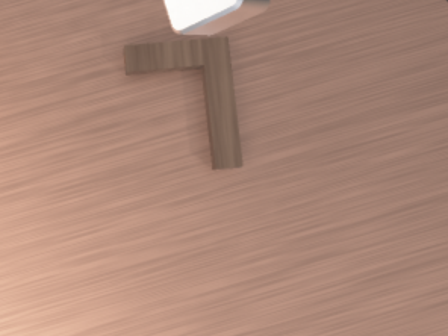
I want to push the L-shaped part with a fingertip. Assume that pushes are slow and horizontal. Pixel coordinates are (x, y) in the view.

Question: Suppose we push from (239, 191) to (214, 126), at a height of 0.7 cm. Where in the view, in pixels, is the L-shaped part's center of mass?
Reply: (198, 86)

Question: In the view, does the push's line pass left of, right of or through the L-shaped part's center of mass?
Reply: Through it

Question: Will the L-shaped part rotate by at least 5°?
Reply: No
